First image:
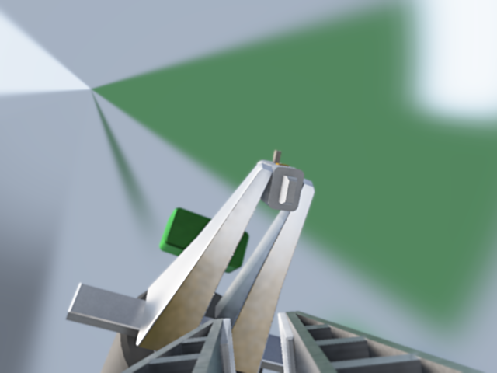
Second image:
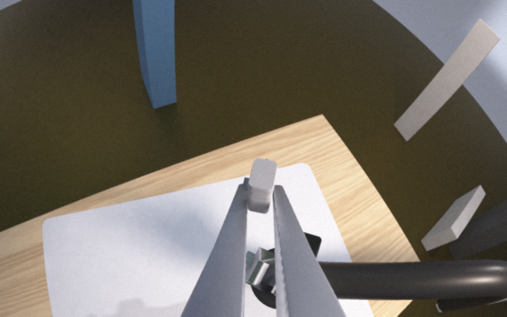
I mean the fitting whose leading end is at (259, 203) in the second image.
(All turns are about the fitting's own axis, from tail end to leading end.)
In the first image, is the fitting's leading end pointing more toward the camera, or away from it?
Toward

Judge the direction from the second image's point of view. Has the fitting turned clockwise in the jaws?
Yes

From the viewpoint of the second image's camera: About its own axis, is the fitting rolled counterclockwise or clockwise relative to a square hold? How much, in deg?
Clockwise, 11°
